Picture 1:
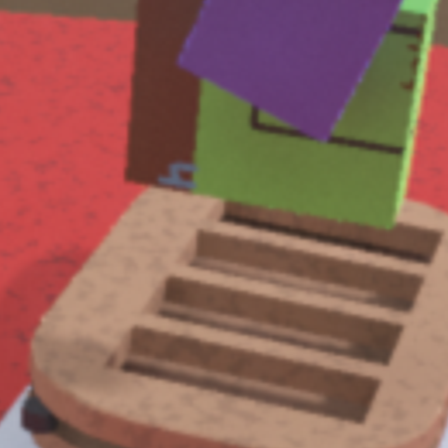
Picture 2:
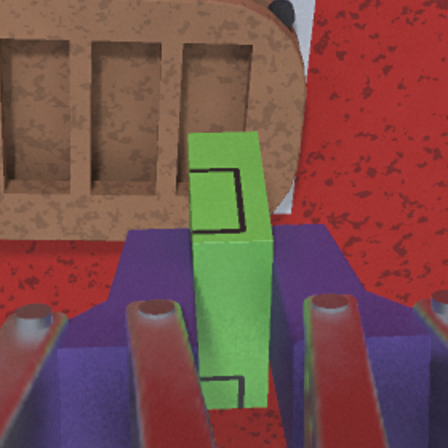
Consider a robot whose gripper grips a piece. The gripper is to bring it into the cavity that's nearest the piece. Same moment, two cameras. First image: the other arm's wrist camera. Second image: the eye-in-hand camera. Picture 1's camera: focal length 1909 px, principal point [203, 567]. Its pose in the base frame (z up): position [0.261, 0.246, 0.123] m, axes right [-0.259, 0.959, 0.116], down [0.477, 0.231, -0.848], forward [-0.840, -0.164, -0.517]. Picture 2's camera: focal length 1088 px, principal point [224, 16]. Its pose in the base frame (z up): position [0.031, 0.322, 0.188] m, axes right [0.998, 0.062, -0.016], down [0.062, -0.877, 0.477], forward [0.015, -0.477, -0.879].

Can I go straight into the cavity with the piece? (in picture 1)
No. Turn the piece 3.2° clockwise, as seen from its tail end. Then guide it straight in.
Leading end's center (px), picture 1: [265, 187]
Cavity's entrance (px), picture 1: [244, 373]
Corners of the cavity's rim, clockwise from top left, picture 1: [132, 324], [382, 379], [363, 425], [102, 367]
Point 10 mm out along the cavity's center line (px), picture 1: [252, 307]
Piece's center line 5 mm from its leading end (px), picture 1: [270, 150]
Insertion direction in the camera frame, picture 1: [-0.10, 0.81, 0.58]
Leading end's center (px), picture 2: [222, 213]
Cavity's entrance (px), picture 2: [212, 123]
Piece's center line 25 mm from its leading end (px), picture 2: [231, 319]
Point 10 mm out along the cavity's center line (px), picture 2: [215, 153]
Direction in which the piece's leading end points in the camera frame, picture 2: [-0.06, -0.48, 0.87]
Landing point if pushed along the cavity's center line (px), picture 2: [214, 123]
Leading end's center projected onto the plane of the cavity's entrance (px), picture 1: [242, 374]
